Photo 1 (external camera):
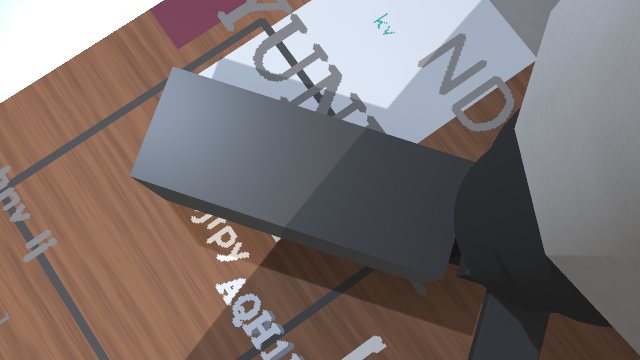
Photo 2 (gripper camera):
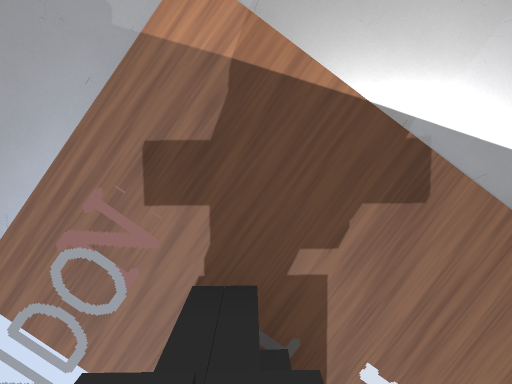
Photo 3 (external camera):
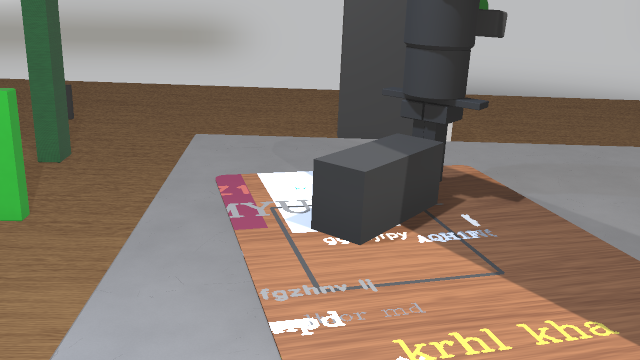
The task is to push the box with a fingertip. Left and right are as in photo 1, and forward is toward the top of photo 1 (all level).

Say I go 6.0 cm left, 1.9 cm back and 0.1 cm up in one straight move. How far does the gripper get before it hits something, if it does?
About 0.7 cm
